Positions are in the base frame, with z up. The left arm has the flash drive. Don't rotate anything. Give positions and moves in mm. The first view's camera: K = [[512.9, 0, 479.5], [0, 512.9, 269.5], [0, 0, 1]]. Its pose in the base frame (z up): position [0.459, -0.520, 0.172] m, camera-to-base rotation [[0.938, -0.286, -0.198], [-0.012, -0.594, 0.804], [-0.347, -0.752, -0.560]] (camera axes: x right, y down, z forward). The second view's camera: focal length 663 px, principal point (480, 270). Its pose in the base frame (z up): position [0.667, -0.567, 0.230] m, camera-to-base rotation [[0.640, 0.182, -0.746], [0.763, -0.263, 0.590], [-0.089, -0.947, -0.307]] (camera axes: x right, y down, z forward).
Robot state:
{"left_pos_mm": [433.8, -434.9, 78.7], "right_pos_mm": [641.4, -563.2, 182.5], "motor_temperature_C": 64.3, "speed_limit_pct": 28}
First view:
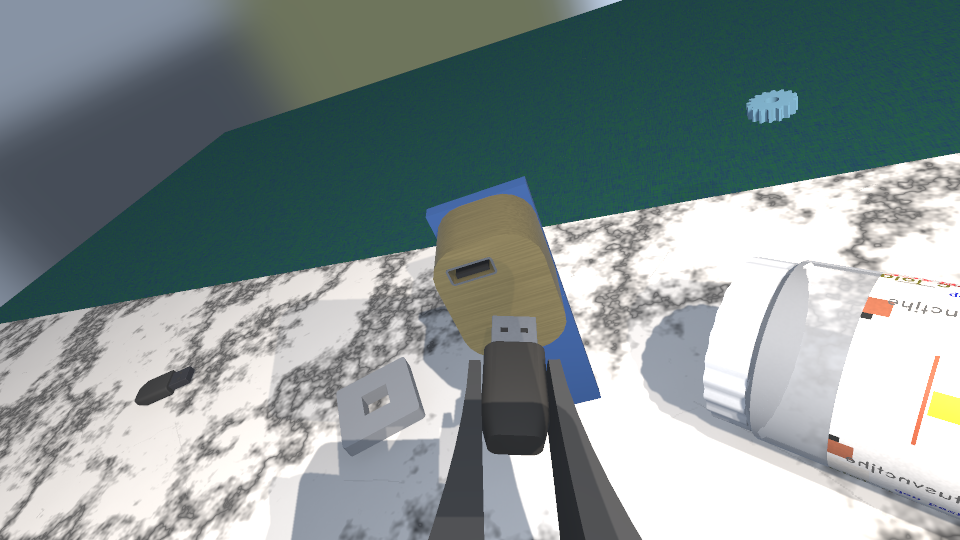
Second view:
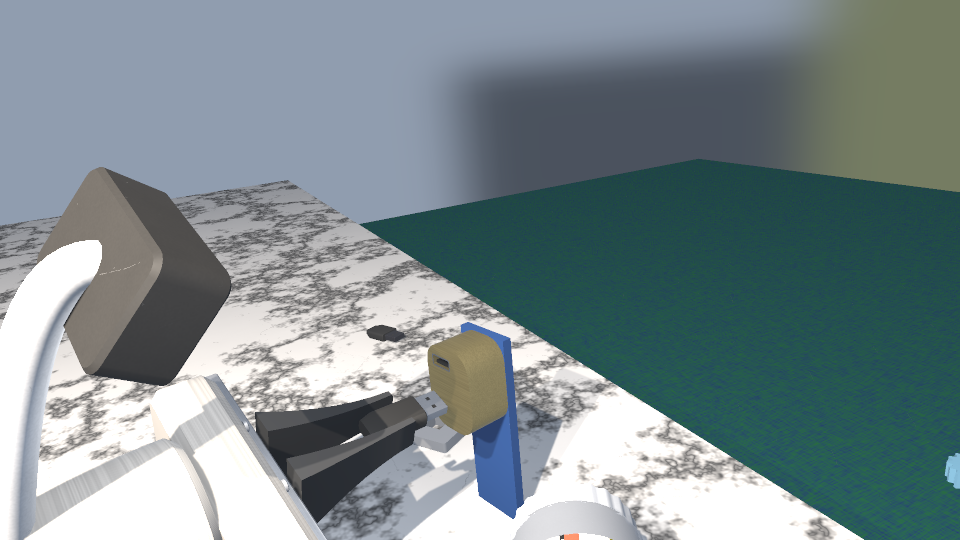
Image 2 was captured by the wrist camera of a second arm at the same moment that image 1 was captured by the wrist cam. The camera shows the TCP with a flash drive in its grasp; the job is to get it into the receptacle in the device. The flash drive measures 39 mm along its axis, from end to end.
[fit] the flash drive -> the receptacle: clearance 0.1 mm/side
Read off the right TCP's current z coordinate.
182.5

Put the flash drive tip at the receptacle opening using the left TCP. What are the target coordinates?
[427.1, -427.6, 93.9]
